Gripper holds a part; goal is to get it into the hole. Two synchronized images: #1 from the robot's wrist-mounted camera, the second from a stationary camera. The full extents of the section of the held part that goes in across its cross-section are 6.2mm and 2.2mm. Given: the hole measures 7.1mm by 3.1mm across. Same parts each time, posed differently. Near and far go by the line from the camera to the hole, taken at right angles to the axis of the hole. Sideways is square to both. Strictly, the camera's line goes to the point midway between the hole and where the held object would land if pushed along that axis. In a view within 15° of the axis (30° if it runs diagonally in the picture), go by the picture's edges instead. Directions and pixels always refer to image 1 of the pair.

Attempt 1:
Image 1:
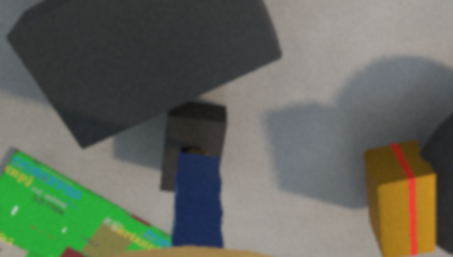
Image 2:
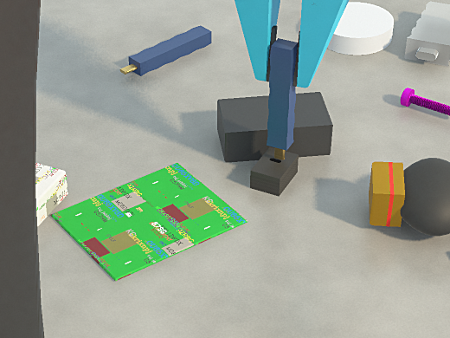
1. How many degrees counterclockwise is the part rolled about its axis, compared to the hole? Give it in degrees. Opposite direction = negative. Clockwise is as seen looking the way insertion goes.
0
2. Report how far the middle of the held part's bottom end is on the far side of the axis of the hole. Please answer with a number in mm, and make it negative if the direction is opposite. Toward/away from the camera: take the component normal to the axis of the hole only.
-1
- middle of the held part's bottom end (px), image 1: (198, 152)

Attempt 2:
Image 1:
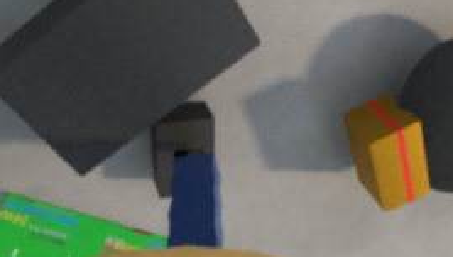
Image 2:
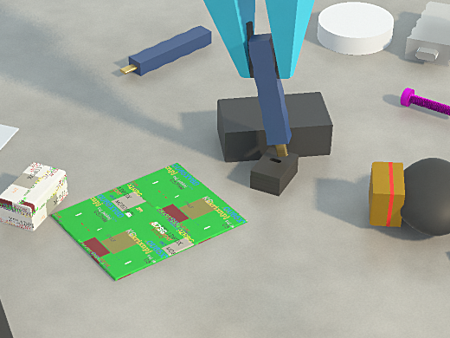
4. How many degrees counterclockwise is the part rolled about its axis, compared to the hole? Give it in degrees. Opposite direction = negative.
13
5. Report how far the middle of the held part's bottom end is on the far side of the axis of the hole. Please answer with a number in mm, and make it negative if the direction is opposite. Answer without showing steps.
-1
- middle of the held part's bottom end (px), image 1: (197, 152)

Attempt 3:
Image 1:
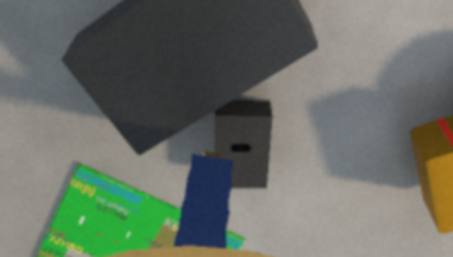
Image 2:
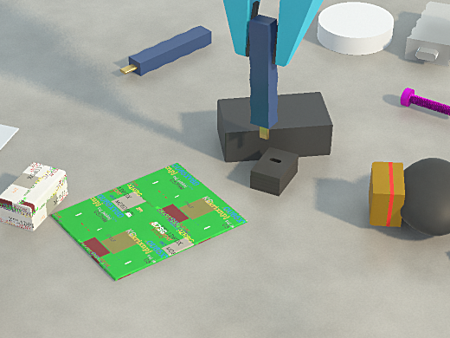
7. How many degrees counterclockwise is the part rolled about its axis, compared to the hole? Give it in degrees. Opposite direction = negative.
-8
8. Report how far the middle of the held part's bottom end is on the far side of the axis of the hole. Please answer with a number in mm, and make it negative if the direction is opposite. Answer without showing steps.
-3
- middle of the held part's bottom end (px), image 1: (212, 155)
